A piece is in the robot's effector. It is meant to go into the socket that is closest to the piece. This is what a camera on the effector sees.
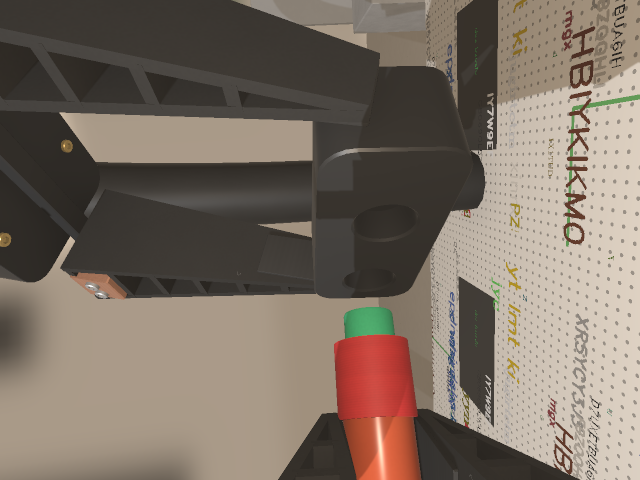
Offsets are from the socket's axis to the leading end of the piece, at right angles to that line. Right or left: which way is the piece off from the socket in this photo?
It's off to the left.
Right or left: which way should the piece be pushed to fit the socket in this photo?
It should be pushed to the right.
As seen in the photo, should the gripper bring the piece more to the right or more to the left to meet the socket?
It should bring it more to the right.
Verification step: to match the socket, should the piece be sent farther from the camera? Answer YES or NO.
NO
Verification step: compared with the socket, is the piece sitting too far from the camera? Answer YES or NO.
YES
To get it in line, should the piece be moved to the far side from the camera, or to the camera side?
To the camera side, 8 mm.
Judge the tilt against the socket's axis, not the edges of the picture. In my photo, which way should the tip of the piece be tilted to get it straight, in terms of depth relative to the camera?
Away from the camera
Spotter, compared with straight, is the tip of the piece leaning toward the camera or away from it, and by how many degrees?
Toward the camera, 4°
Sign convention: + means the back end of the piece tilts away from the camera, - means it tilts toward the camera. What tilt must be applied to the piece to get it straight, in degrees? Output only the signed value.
-4
